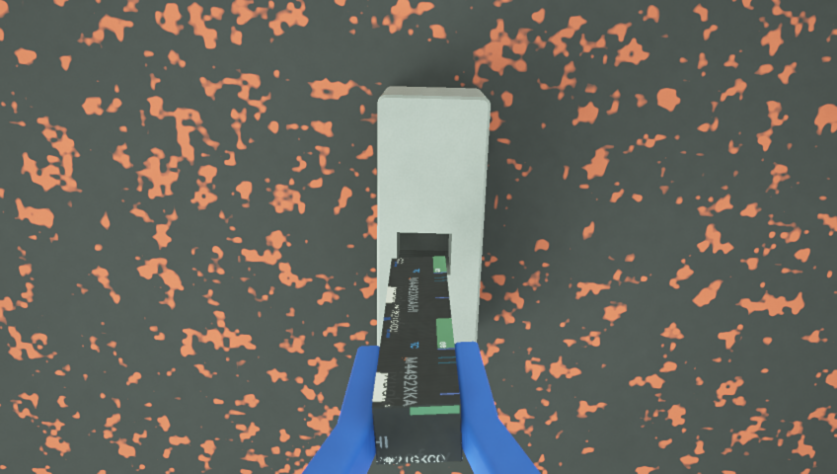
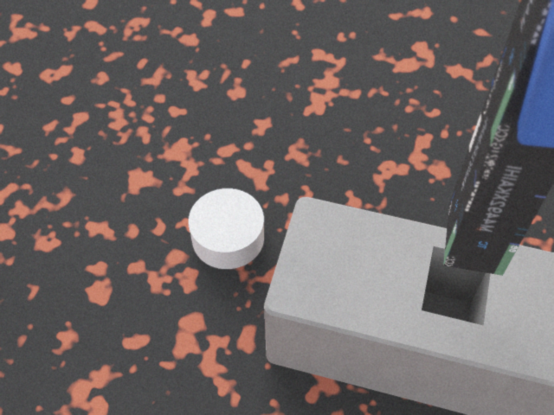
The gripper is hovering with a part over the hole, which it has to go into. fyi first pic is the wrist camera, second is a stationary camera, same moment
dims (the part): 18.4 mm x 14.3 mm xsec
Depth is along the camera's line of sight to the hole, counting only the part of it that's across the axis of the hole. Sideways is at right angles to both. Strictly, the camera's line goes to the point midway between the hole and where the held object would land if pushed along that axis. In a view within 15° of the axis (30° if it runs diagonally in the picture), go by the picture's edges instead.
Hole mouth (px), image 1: (423, 253)
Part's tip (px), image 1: (419, 276)
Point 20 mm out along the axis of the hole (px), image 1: (423, 273)
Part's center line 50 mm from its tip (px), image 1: (418, 345)
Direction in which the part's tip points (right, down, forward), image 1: [0.00, -0.31, 0.95]
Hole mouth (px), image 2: (457, 284)
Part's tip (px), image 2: (474, 239)
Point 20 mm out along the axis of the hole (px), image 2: (473, 248)
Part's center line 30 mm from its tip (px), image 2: (505, 170)
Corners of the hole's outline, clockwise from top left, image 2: (433, 246), (492, 259), (483, 325), (421, 310)
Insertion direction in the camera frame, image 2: [0.00, 0.54, 0.84]
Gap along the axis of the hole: 22.1 mm
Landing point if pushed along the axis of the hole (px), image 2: (457, 279)
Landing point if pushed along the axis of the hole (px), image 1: (420, 254)
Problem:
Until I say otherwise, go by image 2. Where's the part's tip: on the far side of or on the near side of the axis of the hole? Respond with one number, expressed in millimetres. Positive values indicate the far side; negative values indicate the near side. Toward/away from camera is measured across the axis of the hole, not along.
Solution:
1.3
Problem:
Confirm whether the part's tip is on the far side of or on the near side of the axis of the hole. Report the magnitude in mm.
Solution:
Far side, 1.3 mm
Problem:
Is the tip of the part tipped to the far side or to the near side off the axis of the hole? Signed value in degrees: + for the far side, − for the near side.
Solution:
1
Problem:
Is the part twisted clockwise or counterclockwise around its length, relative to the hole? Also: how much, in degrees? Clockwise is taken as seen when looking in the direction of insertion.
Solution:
Counterclockwise, 4°
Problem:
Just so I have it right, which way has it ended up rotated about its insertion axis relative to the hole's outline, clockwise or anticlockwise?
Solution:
Anticlockwise
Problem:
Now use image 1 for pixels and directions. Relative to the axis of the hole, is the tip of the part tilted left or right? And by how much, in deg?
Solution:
Left, 1°
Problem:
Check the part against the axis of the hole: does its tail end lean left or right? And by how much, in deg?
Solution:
Right, 1°
